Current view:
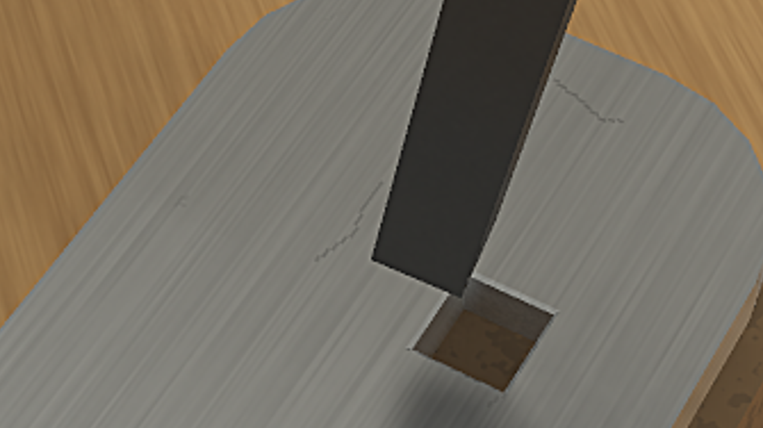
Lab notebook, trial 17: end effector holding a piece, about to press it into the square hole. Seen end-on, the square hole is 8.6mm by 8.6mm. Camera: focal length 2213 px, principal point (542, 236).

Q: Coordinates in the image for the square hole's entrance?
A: (483, 329)
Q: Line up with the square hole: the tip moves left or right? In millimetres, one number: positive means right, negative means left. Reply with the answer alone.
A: 3.8
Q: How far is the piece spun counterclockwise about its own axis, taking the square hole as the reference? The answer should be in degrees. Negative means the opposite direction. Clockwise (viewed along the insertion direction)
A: 9
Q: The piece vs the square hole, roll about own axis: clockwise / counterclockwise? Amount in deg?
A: 9 degrees counterclockwise
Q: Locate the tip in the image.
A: (433, 240)
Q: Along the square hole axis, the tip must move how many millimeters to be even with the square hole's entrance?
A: 12.9 mm
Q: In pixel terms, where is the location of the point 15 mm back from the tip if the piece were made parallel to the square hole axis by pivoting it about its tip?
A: (429, 120)
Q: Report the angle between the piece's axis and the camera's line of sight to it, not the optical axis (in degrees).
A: 31
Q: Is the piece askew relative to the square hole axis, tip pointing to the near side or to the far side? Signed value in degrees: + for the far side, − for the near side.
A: 6
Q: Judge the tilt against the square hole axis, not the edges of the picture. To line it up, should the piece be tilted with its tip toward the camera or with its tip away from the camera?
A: Tilt it 6° with its tip toward the camera.
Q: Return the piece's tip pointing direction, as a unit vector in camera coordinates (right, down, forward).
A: [-0.20, 0.49, 0.85]
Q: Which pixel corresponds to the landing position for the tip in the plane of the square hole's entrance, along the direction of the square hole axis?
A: (437, 330)
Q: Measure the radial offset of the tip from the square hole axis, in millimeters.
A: 3.8
